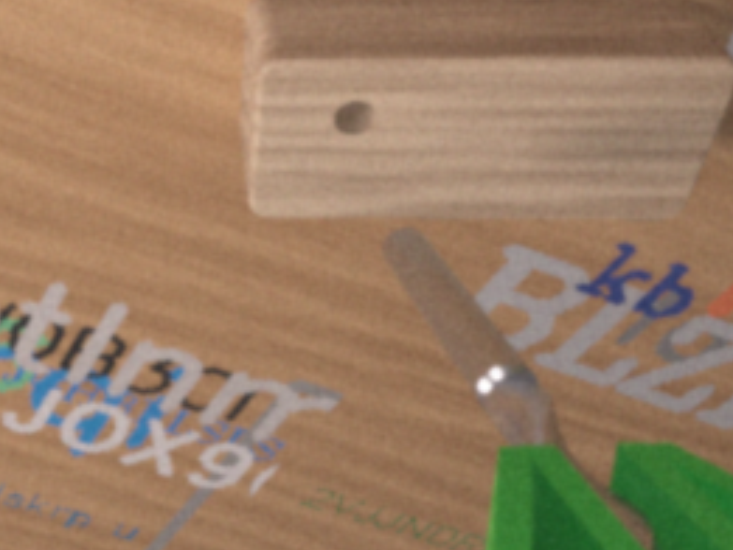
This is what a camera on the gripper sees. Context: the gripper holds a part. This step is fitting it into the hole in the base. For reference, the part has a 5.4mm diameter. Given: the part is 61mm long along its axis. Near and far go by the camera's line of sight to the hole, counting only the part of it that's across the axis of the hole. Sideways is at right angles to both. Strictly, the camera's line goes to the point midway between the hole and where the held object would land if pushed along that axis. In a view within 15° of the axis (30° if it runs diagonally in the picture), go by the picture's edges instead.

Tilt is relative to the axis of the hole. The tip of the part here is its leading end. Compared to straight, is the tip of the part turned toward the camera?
No
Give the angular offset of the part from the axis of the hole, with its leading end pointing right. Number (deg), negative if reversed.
-10
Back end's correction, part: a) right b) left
b
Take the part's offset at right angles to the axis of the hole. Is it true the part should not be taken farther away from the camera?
Yes
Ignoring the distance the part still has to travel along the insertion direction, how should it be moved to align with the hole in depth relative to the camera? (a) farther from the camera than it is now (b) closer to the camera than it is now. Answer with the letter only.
b
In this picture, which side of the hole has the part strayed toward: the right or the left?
It has strayed toward the right.
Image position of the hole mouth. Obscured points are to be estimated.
(355, 118)
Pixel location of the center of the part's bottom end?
(403, 245)
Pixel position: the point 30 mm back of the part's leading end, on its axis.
(524, 412)
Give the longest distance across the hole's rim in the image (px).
44 px
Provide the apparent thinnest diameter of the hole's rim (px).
34 px
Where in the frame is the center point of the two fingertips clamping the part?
(576, 501)
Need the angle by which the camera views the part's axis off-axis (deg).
33°
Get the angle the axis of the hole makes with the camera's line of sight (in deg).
38°
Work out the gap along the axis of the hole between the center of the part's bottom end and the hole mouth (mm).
19.2 mm
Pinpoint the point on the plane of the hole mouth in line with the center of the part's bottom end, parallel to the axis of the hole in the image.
(370, 143)
